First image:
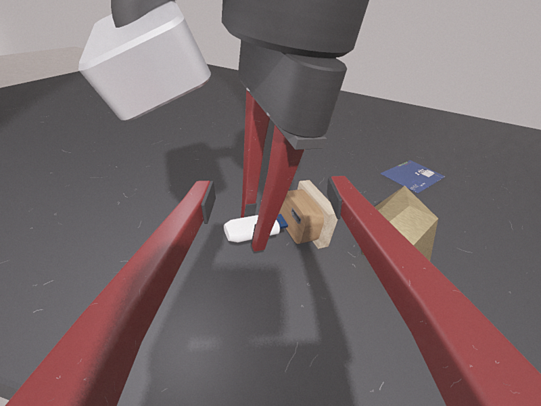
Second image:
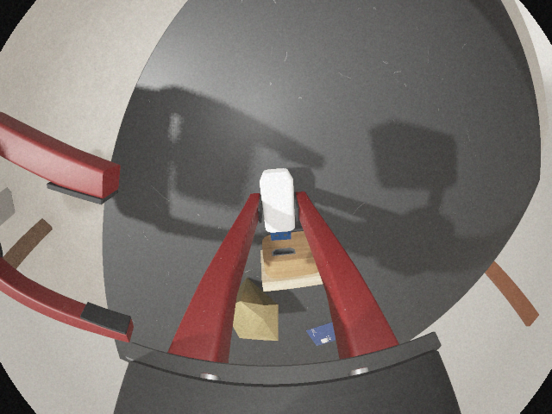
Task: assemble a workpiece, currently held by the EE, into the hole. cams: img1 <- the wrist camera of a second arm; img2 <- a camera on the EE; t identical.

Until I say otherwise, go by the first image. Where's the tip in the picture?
(284, 221)

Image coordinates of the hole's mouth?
(295, 216)

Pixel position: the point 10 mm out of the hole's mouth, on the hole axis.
(285, 218)

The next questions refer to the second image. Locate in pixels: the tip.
(281, 238)

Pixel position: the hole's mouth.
(283, 251)

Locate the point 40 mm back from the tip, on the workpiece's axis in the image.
(276, 185)

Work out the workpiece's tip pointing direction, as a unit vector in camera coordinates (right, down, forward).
[0.08, 0.87, 0.48]

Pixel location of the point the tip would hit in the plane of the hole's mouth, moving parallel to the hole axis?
(281, 249)

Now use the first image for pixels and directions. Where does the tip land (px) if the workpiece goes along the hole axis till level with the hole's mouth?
(295, 219)
